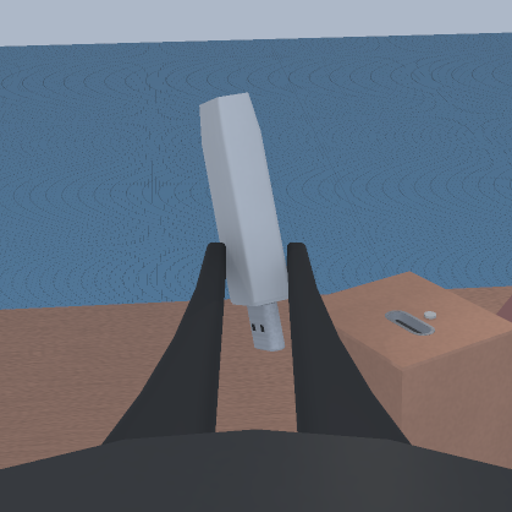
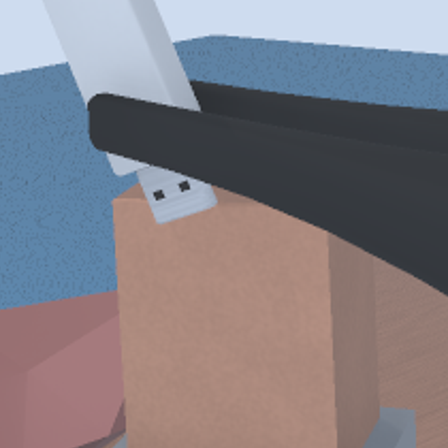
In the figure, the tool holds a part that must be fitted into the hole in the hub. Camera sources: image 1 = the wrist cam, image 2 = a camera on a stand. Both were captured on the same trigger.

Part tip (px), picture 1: (269, 348)
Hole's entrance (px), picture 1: (409, 322)
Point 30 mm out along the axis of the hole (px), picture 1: (413, 142)
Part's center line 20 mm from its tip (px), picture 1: (244, 214)
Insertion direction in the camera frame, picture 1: [0.01, 0.97, 0.23]
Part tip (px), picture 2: (187, 214)
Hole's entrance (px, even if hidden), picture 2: (259, 183)
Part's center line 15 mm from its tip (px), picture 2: (137, 94)
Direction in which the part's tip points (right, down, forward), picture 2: [0.38, 0.92, -0.07]
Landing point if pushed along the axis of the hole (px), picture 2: (189, 233)
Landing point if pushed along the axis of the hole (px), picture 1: (270, 362)

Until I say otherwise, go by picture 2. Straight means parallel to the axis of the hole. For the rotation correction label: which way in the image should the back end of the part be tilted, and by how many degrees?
Right, 20°

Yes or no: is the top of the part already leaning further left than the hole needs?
yes

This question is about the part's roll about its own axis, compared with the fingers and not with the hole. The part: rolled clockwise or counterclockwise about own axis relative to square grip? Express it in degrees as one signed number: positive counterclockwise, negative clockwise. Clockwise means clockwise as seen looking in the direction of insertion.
21

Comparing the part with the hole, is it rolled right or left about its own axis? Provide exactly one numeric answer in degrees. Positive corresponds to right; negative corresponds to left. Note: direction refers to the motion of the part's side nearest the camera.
-10

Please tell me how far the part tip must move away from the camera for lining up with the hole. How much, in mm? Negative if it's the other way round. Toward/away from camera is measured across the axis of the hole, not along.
24.3

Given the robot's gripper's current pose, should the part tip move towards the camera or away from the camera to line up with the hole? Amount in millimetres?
24.3 mm away

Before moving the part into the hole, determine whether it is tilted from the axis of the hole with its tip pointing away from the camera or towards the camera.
Towards

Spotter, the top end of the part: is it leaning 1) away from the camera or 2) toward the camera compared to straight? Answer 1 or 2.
1

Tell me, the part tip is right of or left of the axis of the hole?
Left
